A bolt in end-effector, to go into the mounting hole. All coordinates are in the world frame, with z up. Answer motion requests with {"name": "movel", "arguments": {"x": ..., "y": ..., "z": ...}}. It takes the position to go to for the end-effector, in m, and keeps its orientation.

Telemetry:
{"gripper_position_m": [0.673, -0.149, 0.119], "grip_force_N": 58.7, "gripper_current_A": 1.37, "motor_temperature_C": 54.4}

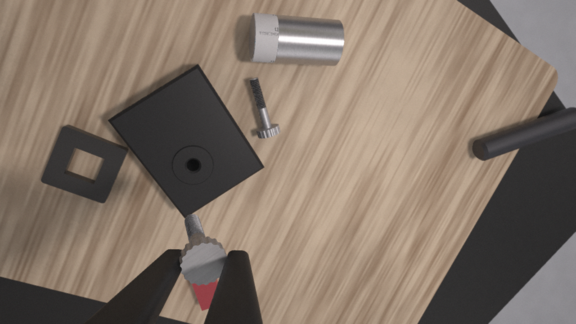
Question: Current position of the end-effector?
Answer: [0.673, -0.149, 0.119]
